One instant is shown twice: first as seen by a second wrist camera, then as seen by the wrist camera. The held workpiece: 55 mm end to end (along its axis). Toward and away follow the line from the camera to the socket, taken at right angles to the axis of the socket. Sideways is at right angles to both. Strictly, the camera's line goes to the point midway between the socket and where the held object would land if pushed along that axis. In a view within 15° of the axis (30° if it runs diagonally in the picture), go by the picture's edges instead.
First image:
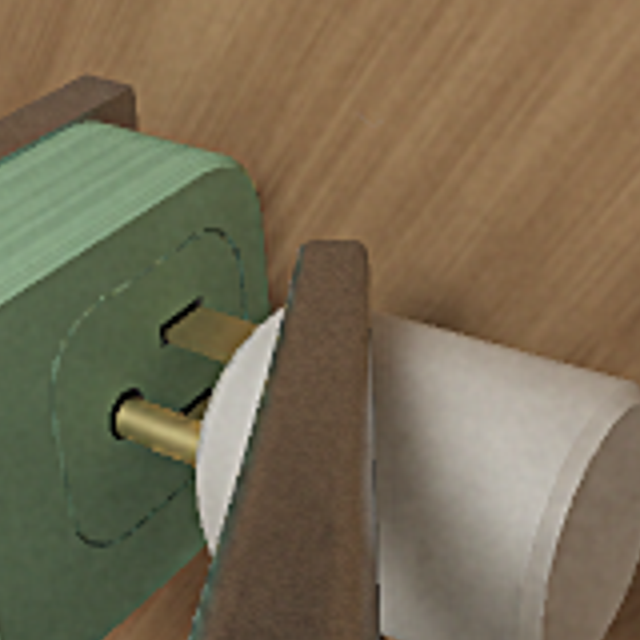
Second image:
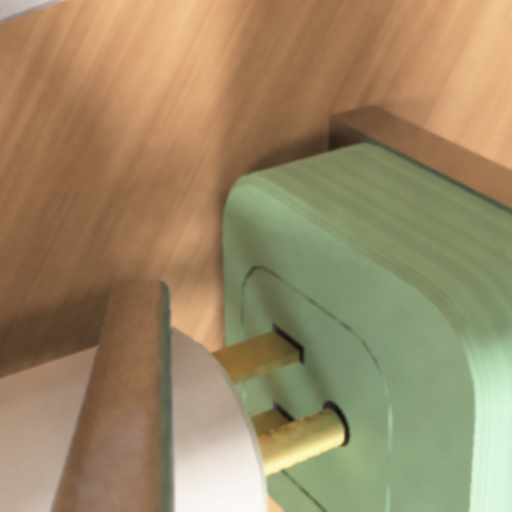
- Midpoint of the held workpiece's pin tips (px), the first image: (159, 390)
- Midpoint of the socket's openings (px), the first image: (160, 388)
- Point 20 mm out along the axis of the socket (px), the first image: (304, 442)
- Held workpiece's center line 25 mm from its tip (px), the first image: (344, 457)
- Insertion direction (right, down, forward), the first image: [-0.86, -0.16, 0.48]
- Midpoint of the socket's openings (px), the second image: (309, 401)
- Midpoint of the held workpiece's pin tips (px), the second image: (309, 402)
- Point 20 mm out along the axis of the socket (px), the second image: (181, 452)
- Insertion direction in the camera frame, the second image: [0.86, -0.20, 0.47]
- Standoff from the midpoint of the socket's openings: 0.2 mm
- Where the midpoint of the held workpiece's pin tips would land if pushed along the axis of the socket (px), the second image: (310, 402)
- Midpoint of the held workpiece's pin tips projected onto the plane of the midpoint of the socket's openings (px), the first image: (158, 389)

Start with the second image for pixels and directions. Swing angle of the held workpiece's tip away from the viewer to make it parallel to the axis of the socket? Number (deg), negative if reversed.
0

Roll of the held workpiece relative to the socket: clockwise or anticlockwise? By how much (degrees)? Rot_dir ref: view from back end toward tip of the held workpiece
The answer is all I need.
0°

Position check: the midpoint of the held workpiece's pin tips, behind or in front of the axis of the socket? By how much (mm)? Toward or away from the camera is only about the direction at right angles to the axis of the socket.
0.2 mm in front

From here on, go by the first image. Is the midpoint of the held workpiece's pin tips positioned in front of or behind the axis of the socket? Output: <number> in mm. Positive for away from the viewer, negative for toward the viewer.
-0.2
